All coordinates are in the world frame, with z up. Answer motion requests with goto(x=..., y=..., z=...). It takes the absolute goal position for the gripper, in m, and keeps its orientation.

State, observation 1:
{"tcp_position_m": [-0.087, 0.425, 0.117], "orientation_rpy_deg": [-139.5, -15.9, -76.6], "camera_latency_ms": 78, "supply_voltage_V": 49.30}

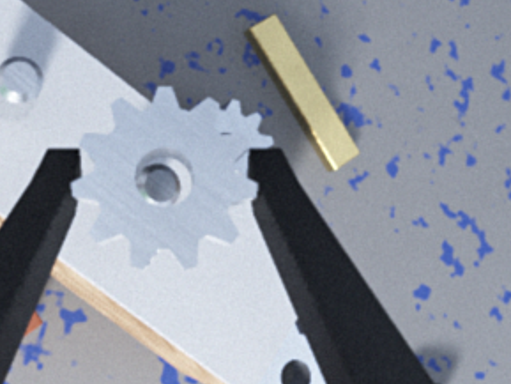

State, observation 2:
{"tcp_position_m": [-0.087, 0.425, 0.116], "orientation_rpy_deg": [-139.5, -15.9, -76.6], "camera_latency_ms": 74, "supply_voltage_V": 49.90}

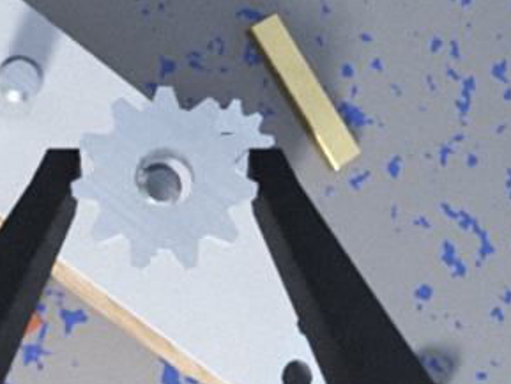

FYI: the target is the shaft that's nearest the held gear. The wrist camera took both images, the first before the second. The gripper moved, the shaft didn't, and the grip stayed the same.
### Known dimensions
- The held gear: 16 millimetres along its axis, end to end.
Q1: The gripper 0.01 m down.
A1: goto(x=-0.087, y=0.425, z=0.106)

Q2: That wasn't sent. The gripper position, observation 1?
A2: [-0.087, 0.425, 0.117]

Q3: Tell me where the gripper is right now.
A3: [-0.087, 0.425, 0.116]
